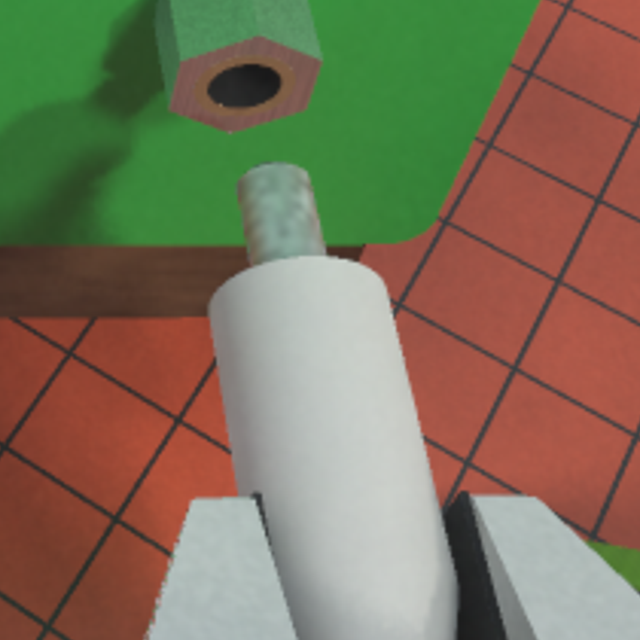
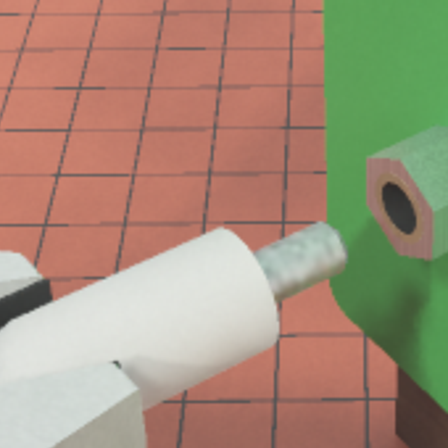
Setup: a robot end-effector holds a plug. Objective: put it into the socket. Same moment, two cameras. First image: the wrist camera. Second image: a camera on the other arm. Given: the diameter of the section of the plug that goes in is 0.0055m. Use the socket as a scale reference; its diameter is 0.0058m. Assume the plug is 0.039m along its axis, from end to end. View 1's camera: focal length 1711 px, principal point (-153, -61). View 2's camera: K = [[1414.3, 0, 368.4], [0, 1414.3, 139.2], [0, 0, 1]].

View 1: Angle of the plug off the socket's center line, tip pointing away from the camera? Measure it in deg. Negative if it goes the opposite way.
1
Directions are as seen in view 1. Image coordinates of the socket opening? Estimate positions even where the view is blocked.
(244, 86)
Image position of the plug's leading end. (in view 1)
(271, 175)
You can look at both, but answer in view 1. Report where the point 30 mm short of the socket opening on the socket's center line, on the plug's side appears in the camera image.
(318, 444)
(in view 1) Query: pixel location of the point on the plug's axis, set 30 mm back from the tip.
(349, 566)
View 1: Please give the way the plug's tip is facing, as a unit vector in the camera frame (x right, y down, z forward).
[0.00, -0.73, 0.68]
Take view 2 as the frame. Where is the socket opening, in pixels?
(399, 208)
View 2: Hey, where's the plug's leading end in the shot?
(336, 244)
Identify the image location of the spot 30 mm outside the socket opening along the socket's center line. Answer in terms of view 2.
(144, 333)
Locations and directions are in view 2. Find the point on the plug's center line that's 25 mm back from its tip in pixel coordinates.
(113, 349)
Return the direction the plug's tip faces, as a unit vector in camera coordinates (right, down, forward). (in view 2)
[0.80, -0.35, 0.48]
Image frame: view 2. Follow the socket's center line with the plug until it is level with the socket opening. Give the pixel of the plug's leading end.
(402, 211)
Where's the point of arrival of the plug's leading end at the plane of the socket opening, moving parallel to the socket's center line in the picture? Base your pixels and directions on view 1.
(252, 86)
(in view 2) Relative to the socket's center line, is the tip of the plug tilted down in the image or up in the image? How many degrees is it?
Down, 1°
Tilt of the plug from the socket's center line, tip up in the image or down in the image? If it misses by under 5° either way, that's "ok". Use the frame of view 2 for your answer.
ok
